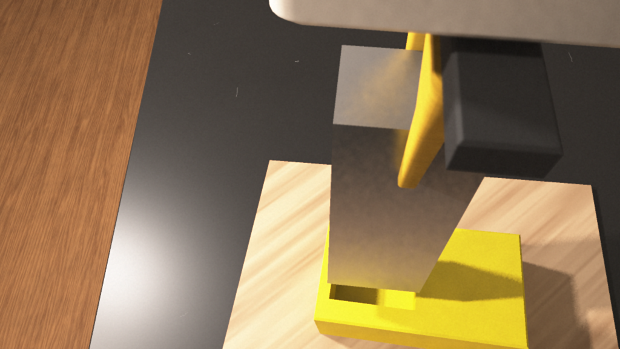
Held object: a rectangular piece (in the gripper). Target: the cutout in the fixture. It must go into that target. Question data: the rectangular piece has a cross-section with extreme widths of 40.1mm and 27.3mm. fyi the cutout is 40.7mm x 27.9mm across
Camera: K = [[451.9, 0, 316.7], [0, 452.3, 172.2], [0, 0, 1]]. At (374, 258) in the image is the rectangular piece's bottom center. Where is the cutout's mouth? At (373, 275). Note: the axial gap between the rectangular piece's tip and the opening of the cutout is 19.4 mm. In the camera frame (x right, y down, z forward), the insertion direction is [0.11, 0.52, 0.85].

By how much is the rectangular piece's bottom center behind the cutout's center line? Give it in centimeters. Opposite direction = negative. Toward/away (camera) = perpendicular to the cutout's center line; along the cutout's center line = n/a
0.15

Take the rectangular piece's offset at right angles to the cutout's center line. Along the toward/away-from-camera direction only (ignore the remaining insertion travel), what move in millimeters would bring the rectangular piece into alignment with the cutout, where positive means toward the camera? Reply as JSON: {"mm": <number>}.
{"mm": 1.5}

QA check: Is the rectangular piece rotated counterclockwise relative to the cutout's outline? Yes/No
Yes

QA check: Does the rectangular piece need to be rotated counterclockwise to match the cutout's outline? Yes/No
No
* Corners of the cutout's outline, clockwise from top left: (336, 244), (417, 253), (415, 310), (328, 299)
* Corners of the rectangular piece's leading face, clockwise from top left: (332, 227), (418, 235), (419, 292), (326, 283)
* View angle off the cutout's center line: 18°
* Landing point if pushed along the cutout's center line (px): (374, 272)
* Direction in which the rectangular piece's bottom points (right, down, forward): [0.01, 0.55, 0.84]
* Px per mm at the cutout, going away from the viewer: 2.0
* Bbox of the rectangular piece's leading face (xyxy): [326, 227, 419, 292]
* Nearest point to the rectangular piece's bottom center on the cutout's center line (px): (373, 261)

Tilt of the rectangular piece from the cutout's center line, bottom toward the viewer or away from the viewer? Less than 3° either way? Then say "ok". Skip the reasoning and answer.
ok
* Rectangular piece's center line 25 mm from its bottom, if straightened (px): (374, 236)
